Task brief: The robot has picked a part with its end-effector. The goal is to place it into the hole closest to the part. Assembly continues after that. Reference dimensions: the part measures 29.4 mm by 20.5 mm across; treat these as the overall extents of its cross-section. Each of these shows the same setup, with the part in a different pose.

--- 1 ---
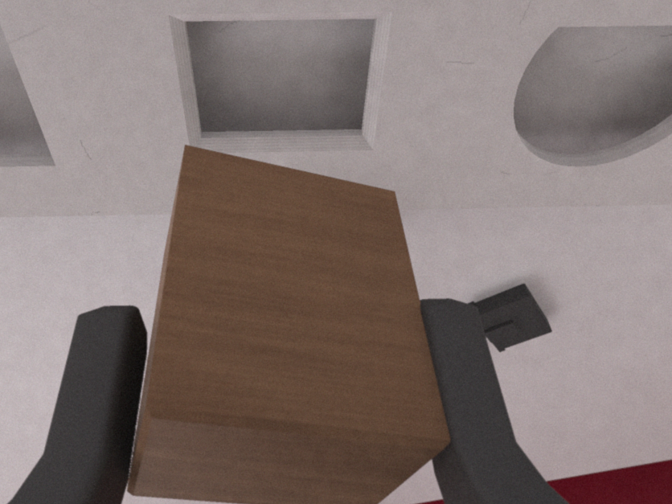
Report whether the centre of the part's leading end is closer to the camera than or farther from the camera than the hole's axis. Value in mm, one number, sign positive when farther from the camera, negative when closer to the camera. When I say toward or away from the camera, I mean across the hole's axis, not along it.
3.8

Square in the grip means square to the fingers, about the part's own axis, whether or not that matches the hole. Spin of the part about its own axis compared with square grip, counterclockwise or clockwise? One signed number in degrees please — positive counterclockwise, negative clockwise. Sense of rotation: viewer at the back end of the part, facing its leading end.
-17

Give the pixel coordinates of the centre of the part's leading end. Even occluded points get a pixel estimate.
[273, 219]

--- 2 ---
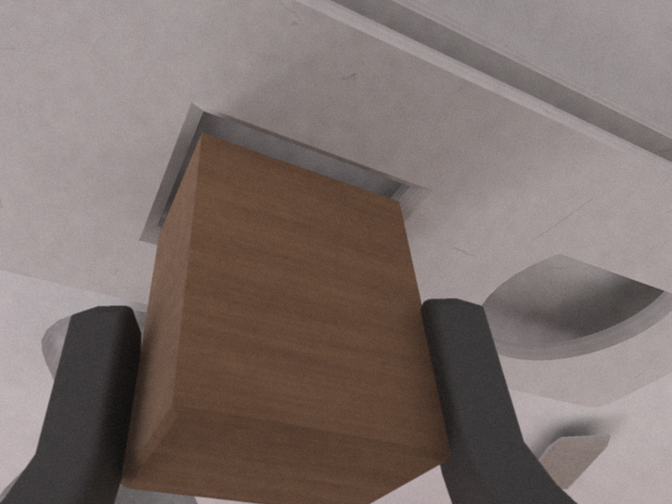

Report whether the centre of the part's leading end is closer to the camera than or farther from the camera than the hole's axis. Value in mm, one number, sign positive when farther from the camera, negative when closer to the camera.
-0.3

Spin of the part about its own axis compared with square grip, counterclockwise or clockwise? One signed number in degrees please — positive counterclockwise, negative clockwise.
-25

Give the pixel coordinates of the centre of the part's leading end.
[275, 216]

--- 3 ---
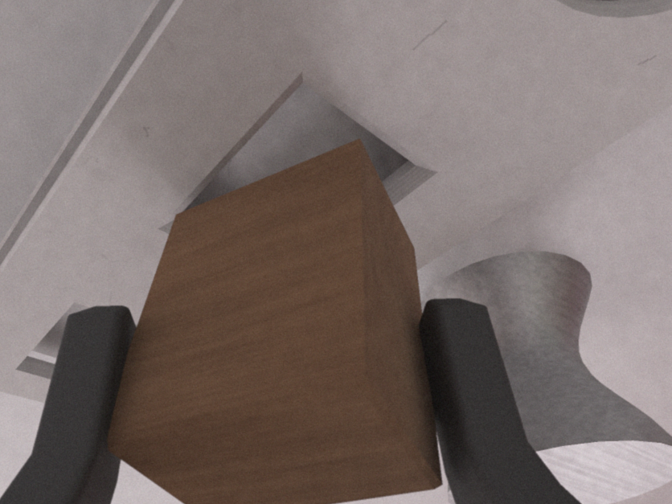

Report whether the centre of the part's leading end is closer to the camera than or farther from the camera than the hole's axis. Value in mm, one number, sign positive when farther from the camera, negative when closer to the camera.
0.6

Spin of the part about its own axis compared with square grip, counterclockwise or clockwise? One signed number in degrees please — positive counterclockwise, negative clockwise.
28

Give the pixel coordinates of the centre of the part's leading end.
[296, 228]

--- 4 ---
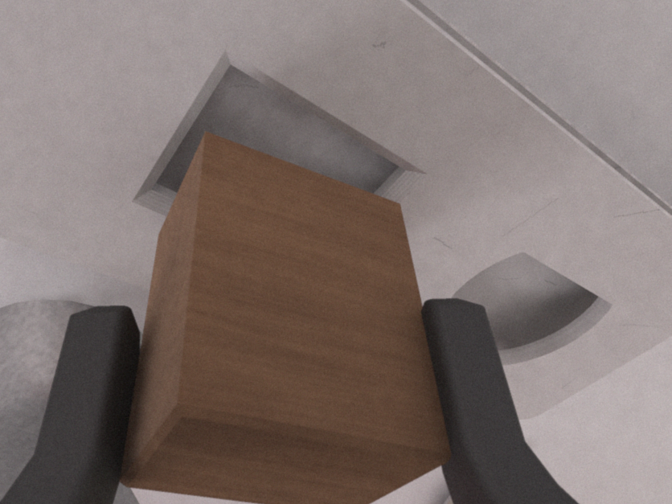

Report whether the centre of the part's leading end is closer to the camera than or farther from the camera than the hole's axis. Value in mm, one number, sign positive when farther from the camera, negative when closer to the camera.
2.2

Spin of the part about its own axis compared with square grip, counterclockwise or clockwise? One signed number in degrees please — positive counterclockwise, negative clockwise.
-26

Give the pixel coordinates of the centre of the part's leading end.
[276, 216]

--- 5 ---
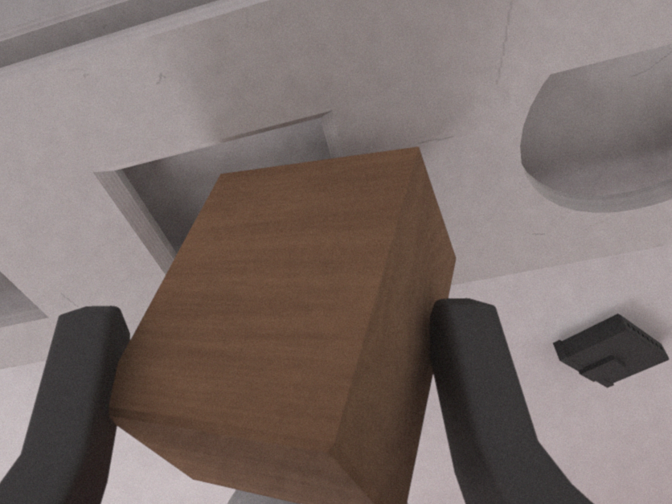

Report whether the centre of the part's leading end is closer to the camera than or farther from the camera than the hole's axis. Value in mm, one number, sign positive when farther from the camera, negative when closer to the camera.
-4.1

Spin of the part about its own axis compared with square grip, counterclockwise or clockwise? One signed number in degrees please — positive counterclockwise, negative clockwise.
26

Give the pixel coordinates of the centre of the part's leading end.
[338, 212]

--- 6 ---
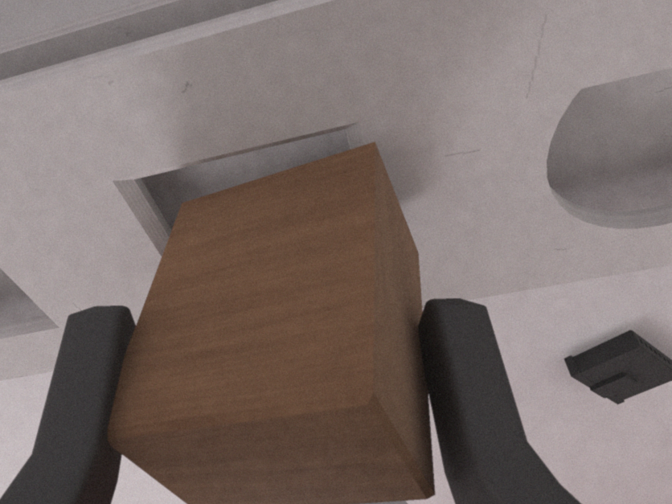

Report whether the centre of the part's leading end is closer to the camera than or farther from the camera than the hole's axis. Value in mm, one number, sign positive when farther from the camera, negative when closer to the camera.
-1.4

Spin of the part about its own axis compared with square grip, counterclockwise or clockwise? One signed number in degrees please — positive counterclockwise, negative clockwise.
25

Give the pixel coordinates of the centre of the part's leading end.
[302, 224]

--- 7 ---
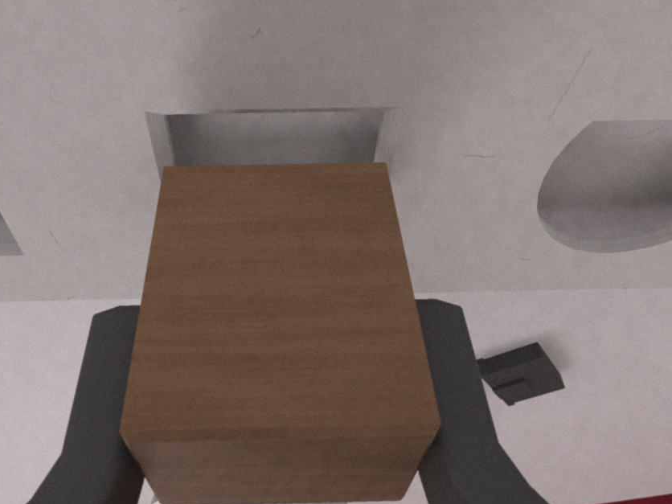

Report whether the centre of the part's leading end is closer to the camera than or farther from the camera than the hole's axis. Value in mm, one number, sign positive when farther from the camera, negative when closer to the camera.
0.0

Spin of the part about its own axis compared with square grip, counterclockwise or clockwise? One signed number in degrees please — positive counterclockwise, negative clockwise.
0

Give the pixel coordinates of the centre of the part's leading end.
[276, 216]

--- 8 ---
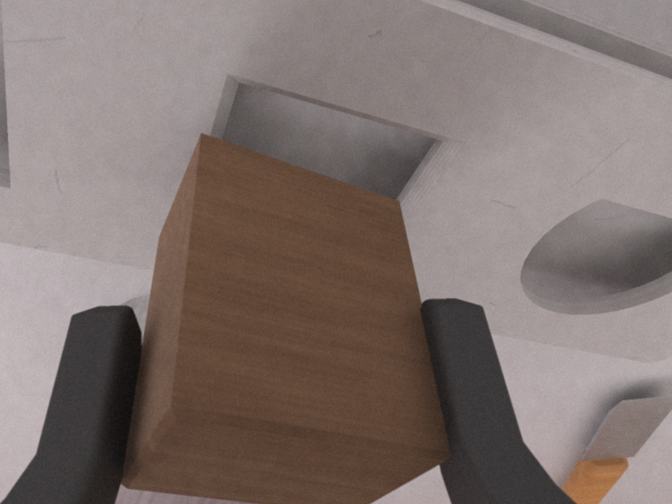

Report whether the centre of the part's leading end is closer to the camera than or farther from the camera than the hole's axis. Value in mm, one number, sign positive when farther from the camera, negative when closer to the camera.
0.3

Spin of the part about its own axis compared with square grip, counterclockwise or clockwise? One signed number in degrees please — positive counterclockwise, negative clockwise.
-25

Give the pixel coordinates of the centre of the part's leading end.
[275, 216]
